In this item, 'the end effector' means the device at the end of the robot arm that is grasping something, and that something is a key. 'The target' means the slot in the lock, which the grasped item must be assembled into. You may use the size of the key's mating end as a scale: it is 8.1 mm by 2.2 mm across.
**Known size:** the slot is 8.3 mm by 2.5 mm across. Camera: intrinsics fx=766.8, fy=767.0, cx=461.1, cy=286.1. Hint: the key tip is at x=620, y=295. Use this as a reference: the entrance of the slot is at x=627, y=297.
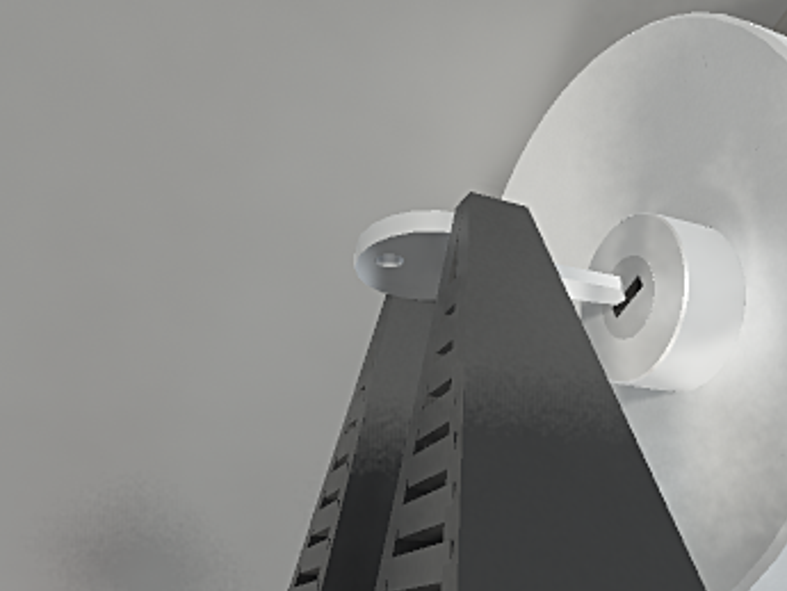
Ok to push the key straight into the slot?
Not yet. Twist the key 20 deg counterclockwise, as seen from its back end. Then slide it straight in.
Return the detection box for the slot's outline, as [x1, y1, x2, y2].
[612, 274, 643, 319]
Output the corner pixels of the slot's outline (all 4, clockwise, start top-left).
x=638, y=274, x=643, y=285, x=616, y=319, x=612, y=308
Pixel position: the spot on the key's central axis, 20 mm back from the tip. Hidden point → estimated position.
x=514, y=275
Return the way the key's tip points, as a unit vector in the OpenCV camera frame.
[0.90, 0.16, 0.40]
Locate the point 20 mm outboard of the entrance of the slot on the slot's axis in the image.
x=521, y=276
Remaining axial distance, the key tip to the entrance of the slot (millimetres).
1 mm
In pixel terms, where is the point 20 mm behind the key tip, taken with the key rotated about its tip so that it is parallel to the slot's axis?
x=514, y=275
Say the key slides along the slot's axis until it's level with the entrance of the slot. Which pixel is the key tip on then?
x=627, y=297
